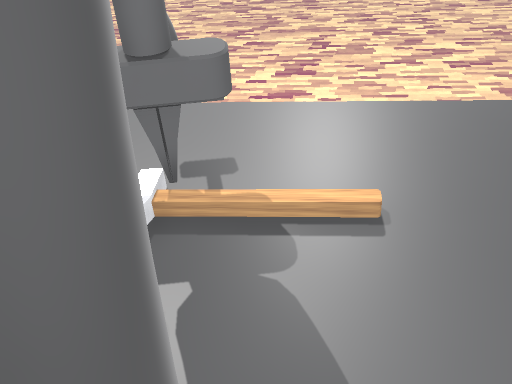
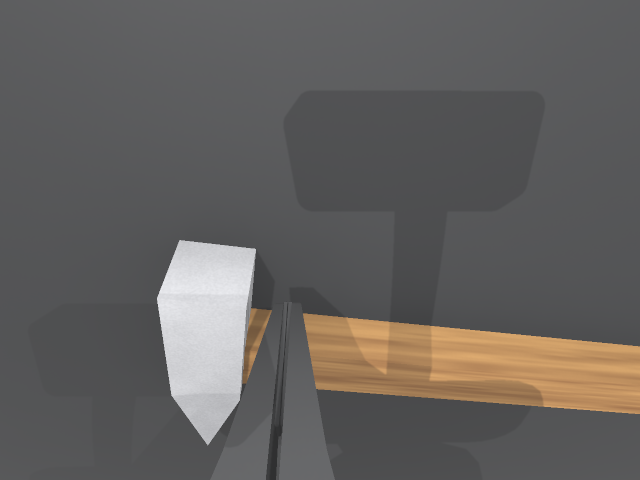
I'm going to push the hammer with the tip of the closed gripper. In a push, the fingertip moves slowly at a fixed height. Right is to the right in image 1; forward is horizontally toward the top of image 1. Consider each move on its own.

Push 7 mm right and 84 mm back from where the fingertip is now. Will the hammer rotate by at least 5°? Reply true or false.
true

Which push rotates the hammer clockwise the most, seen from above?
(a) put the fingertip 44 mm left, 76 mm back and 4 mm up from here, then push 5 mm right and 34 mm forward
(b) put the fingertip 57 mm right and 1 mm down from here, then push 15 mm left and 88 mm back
(b)

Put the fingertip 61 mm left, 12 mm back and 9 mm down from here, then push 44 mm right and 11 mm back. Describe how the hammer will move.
It slides along with almost no turn.

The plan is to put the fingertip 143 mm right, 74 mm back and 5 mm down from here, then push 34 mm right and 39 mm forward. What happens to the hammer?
It slides, and turns counterclockwise by about 10° (seen from above).

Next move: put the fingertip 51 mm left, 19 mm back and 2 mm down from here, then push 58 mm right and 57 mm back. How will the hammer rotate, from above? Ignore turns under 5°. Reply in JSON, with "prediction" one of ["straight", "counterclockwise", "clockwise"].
{"prediction": "counterclockwise"}

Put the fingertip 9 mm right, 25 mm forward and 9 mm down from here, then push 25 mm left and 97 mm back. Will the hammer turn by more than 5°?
Yes.

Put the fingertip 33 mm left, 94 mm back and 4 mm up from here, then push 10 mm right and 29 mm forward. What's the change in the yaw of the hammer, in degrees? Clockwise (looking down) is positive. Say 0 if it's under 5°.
0

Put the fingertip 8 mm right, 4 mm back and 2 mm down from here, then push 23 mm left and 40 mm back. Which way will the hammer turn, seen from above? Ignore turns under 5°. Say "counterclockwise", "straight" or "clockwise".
clockwise

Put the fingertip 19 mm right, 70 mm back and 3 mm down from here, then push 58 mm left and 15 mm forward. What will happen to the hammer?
It slides, and turns clockwise by about 25° (seen from above).

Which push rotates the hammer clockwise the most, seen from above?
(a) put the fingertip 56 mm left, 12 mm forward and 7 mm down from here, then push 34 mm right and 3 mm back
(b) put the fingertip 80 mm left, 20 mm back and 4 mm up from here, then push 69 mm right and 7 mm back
(a)

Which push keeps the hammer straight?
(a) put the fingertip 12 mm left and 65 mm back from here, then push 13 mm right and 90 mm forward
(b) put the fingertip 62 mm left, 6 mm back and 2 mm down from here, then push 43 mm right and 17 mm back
(b)

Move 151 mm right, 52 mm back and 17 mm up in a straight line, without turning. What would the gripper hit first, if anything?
Nothing
